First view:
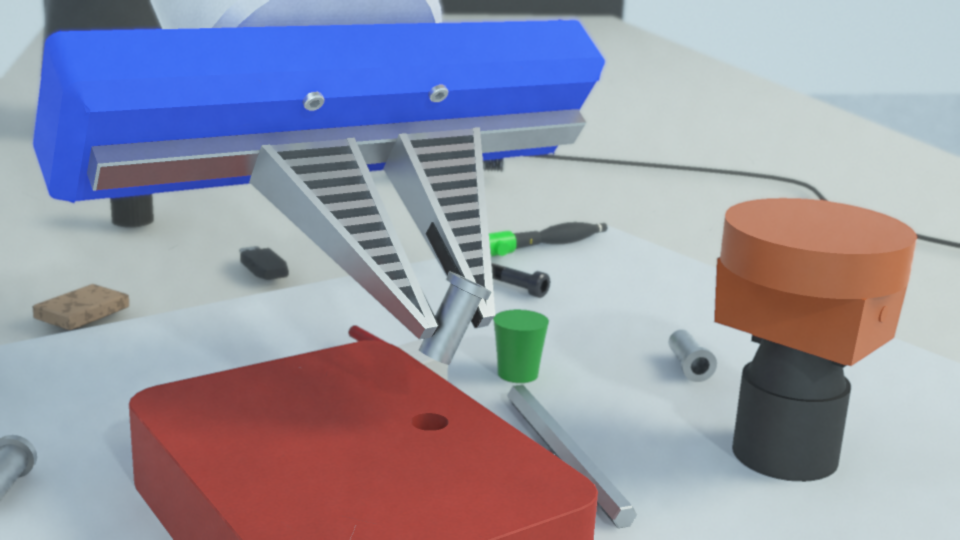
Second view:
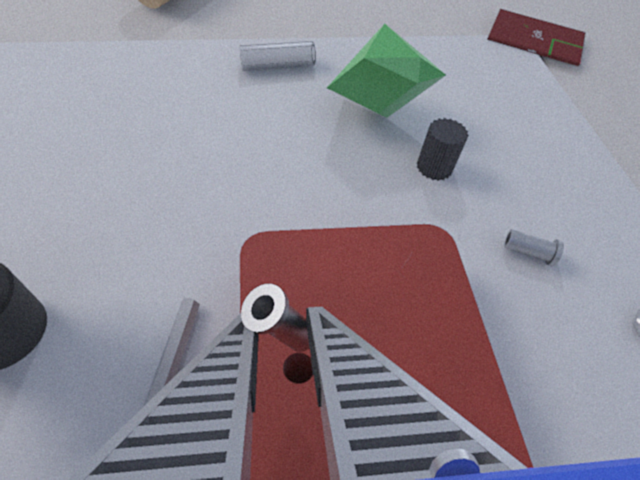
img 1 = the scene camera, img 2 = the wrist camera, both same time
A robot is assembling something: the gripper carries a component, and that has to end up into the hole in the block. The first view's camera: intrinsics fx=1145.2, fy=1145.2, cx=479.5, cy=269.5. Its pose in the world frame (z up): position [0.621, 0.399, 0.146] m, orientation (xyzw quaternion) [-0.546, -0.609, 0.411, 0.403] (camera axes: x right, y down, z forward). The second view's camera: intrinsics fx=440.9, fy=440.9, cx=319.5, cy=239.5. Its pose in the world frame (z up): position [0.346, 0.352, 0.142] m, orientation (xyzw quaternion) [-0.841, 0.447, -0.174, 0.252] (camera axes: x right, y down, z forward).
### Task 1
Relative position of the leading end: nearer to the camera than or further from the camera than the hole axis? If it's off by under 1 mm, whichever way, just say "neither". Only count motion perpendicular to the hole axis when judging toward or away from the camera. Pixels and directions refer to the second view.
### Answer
Further

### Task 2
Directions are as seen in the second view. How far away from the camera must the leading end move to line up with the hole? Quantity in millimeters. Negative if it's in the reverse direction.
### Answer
-1.9

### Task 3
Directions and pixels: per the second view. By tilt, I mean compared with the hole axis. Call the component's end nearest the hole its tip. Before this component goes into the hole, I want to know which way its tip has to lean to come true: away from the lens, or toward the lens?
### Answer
Toward the lens

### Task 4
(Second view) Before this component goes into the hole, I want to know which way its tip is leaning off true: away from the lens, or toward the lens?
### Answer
Away from the lens

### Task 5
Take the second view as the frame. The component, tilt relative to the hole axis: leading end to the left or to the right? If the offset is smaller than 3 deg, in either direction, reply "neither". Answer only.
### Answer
Right

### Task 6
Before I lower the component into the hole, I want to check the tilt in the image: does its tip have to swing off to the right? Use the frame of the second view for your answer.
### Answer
No
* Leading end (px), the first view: (434, 357)
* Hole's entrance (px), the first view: (429, 421)
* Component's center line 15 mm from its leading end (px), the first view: (462, 297)
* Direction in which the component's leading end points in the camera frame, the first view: [-0.44, 0.90, 0.05]
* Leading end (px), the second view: (302, 336)
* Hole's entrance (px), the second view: (298, 367)
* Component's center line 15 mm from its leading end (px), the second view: (272, 314)
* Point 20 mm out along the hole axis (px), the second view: (301, 339)
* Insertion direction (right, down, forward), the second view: [-0.07, 0.58, 0.81]
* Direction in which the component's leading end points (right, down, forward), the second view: [0.41, 0.49, 0.76]
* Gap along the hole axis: 17.4 mm
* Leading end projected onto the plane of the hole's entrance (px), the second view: (300, 361)
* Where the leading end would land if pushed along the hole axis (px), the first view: (432, 425)
